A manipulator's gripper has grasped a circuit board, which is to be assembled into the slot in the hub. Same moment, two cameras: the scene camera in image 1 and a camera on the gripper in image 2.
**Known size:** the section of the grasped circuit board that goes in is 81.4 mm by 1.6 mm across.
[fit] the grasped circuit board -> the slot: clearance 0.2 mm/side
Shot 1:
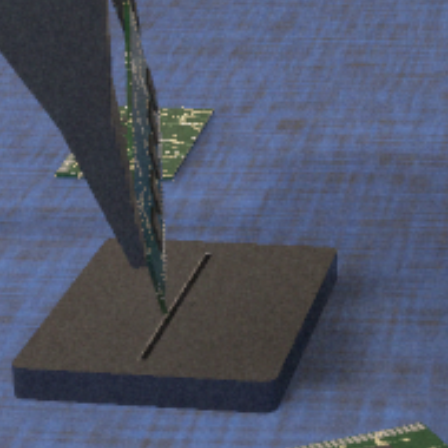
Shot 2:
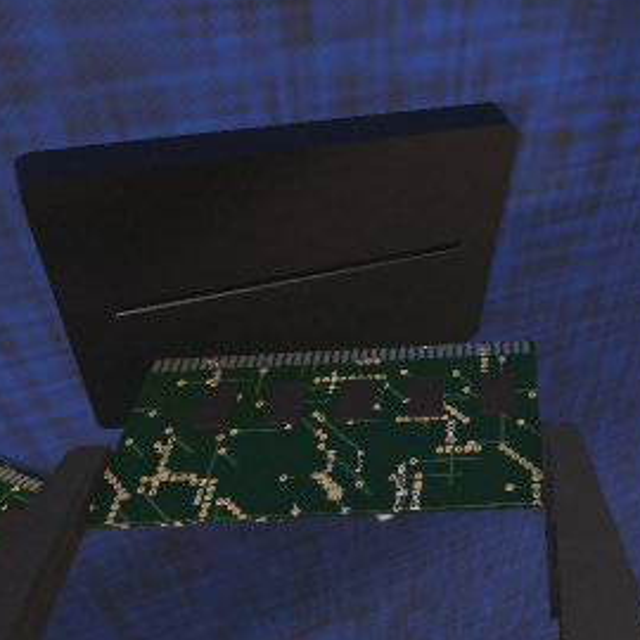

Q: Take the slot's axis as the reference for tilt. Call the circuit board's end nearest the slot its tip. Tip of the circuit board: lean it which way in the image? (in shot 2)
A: Left
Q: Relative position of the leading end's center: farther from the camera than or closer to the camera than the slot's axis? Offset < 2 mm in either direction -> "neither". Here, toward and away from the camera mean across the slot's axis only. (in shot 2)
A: Closer
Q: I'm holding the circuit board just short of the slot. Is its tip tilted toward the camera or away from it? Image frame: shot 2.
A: Away from the camera.
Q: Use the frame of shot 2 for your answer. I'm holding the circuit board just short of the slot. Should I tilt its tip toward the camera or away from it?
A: Toward the camera.
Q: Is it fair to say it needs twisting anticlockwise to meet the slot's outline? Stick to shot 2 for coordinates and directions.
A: No
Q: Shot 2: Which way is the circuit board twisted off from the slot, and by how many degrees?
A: Counterclockwise, 12°
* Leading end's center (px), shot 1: [161, 208]
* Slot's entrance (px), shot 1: [177, 302]
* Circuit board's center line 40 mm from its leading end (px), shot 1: [130, 103]
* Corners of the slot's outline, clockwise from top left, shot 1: [204, 254], [210, 255], [147, 356], [140, 356]
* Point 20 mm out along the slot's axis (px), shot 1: [174, 237]
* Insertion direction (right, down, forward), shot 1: [0.02, 0.91, 0.41]
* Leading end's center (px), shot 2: [344, 352]
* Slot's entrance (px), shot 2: [305, 275]
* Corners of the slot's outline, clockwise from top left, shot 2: [123, 306], [456, 243], [455, 249], [125, 313]
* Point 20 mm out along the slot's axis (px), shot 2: [333, 333]
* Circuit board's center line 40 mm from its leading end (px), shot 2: [315, 506]
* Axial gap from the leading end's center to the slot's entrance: 28.7 mm
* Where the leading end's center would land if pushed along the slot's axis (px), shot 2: [301, 265]
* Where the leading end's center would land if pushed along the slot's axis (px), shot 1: [165, 303]
